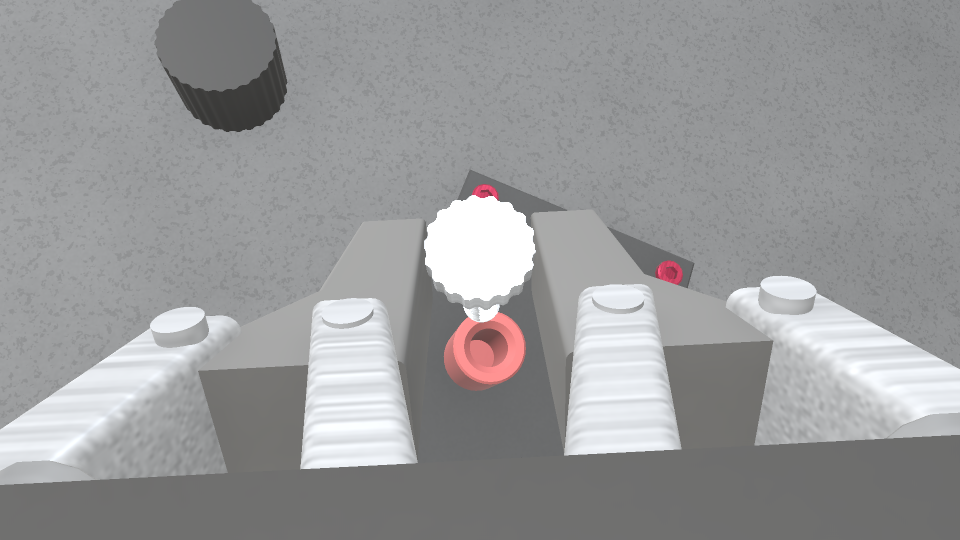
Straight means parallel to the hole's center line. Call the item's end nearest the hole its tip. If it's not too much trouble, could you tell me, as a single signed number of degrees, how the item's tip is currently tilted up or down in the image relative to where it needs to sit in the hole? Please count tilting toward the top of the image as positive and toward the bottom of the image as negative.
-5°

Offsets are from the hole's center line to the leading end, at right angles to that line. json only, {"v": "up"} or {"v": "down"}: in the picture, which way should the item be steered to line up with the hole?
{"v": "down"}

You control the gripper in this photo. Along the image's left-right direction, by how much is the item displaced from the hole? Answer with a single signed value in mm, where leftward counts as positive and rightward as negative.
+3.7 mm

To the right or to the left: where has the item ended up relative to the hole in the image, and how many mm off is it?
To the left, 3.7 mm

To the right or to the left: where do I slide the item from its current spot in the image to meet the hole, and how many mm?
To the right, 3.7 mm

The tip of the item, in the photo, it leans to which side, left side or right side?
right

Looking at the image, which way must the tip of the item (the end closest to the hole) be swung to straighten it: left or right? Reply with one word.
left

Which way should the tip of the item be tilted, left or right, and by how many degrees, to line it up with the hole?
Left, 10 degrees
